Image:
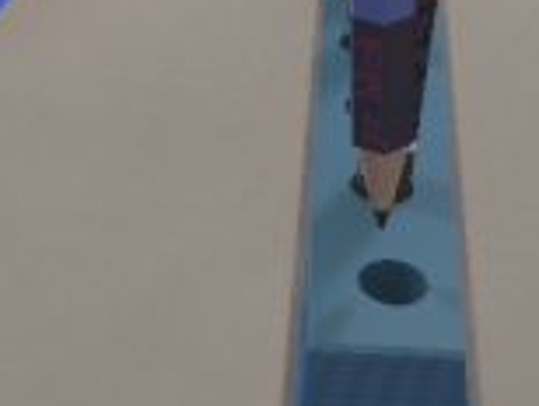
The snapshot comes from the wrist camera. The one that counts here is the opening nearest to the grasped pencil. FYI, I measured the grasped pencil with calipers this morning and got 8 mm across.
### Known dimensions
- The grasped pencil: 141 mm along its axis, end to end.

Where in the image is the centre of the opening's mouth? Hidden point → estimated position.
[393, 282]
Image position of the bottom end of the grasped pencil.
[381, 226]
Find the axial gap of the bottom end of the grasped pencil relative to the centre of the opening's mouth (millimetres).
6.4 mm
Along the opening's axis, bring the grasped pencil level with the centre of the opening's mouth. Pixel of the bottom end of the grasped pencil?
[375, 272]
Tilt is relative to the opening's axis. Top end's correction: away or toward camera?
away
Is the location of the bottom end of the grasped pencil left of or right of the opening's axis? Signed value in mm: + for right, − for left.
-2.2
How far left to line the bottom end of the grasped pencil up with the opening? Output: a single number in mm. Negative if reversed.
-2.2
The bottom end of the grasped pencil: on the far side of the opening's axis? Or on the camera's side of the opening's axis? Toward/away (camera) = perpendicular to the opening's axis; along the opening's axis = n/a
Far side
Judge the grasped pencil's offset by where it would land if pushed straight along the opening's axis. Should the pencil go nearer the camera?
Yes
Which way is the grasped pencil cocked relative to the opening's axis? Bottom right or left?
Right
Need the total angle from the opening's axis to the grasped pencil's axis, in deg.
9 degrees
